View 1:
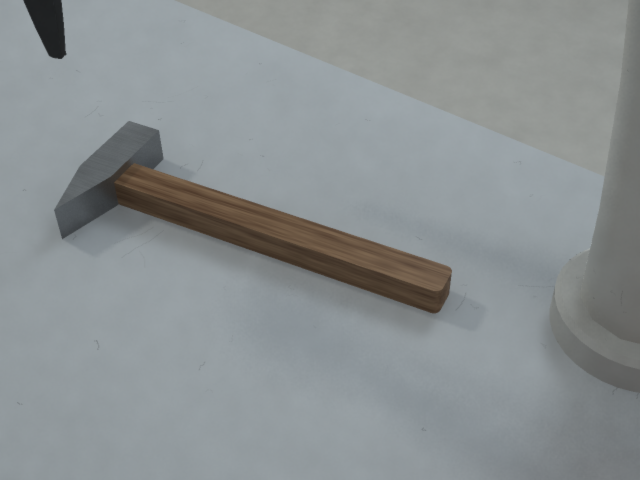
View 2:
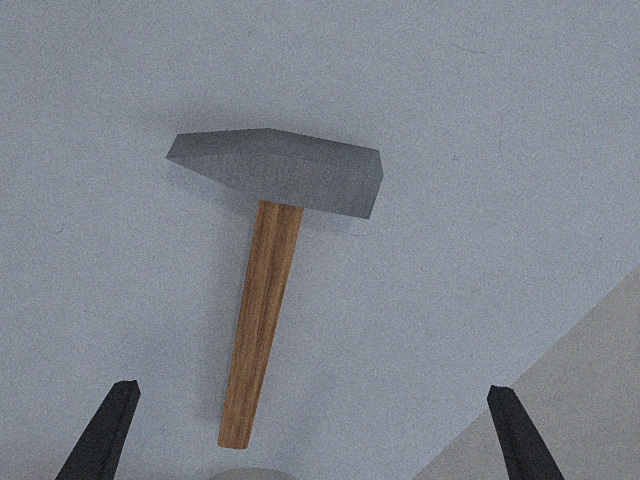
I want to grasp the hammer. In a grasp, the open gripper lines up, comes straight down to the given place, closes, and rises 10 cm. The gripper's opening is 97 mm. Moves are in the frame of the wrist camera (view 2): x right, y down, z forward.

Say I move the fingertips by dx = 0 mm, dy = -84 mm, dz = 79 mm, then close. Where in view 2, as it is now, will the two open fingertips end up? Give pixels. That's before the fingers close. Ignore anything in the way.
[204, 140] and [428, 144]

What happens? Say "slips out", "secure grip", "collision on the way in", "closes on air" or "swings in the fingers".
collision on the way in
